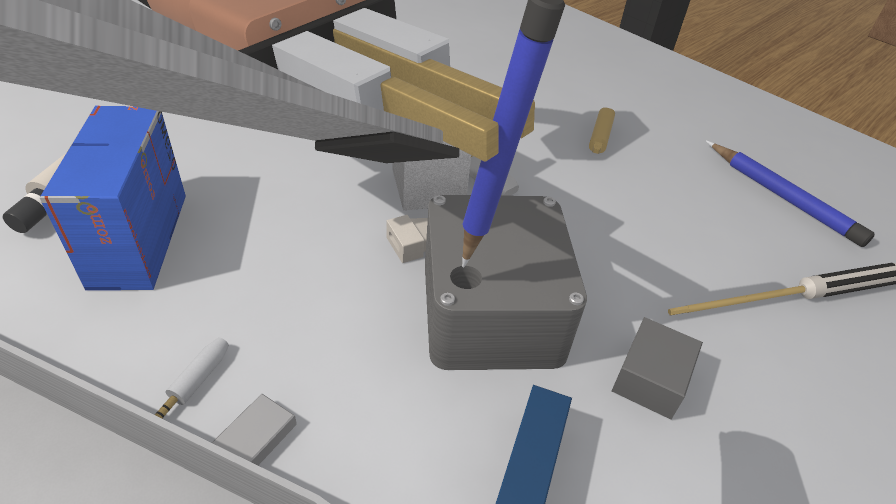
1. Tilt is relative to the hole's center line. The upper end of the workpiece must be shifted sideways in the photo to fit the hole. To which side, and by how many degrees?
Left, 7°

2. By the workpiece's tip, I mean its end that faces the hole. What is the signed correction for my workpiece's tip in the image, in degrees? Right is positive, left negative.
7°

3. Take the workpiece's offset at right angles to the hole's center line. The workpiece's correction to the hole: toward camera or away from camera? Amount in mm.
Away from camera, 4 mm.

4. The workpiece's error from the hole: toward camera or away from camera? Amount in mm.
Toward camera, 4 mm.

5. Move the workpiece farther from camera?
Yes

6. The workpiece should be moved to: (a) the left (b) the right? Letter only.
b
